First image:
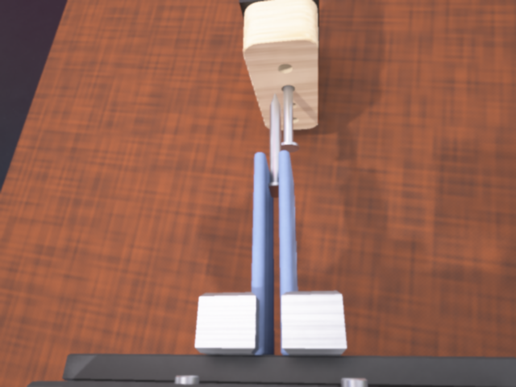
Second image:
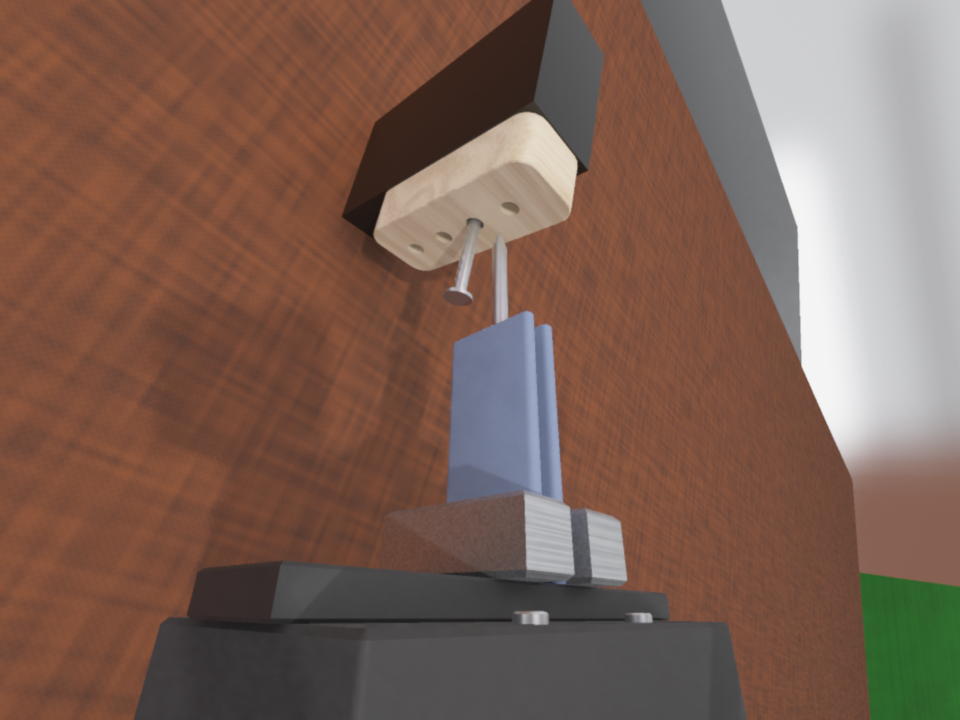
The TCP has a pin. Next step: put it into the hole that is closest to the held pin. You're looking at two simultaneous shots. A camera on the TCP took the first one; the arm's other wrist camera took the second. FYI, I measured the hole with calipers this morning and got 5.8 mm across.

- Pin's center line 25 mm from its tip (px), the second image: [499, 308]
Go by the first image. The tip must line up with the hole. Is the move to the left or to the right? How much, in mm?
Right, 3.7 mm
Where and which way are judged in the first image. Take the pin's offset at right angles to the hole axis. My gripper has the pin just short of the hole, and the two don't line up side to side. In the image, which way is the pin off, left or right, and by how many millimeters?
Left, 3.7 mm
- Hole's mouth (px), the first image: [285, 68]
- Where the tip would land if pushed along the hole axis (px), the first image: [275, 67]
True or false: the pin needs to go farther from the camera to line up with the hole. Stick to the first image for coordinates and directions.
True
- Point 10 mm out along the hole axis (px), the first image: [285, 92]
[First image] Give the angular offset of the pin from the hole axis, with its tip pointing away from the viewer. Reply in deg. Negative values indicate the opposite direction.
11
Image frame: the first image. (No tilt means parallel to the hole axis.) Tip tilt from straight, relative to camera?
11° away from the camera.
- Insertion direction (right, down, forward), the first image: [0.02, -0.96, 0.27]
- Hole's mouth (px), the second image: [509, 208]
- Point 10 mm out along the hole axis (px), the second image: [504, 237]
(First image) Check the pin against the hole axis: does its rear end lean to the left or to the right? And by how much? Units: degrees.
Right, 1°
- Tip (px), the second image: [499, 232]
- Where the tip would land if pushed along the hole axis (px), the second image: [506, 199]
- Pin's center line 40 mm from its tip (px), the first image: [276, 190]
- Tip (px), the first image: [275, 93]
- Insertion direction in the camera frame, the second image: [0.19, -0.92, 0.35]
